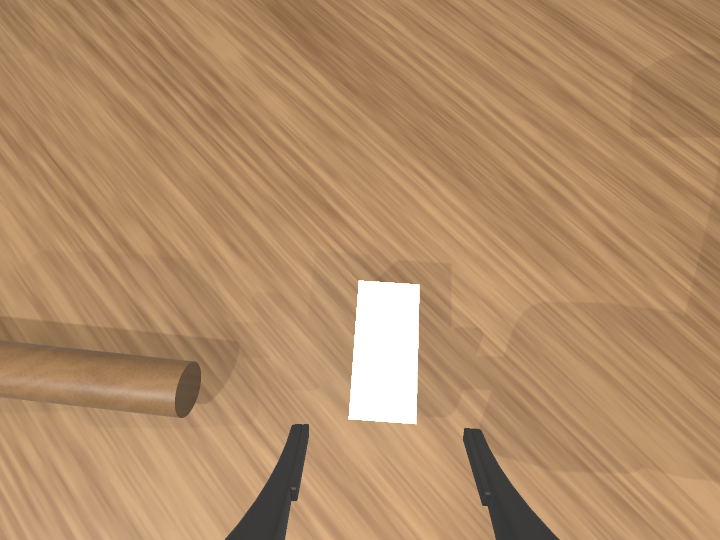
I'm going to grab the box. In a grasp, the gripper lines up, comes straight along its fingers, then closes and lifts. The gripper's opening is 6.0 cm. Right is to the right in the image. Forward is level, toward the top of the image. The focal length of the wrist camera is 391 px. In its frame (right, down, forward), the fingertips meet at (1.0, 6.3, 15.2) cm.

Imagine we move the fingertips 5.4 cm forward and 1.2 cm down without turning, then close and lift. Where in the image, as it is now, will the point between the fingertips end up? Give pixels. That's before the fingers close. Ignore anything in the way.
(382, 303)

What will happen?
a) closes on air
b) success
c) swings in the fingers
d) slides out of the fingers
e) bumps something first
a

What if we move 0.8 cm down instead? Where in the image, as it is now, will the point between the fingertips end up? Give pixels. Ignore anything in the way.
(384, 429)
